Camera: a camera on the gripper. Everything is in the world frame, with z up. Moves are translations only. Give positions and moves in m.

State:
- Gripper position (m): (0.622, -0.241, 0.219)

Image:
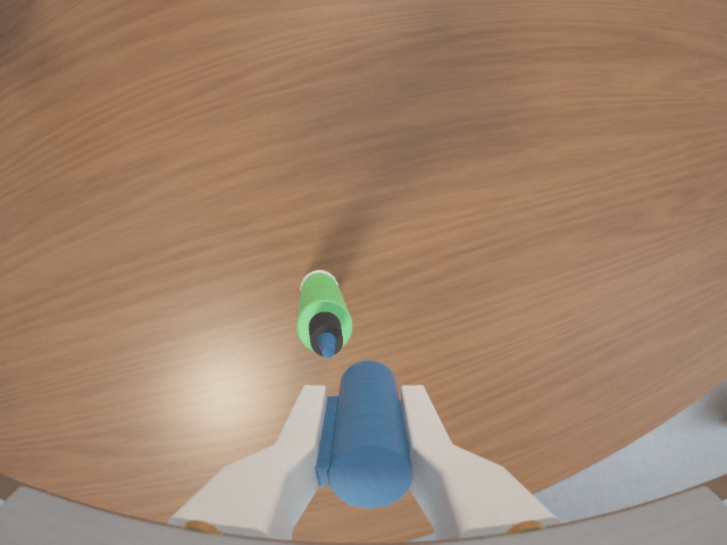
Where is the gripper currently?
(0.622, -0.241, 0.219)
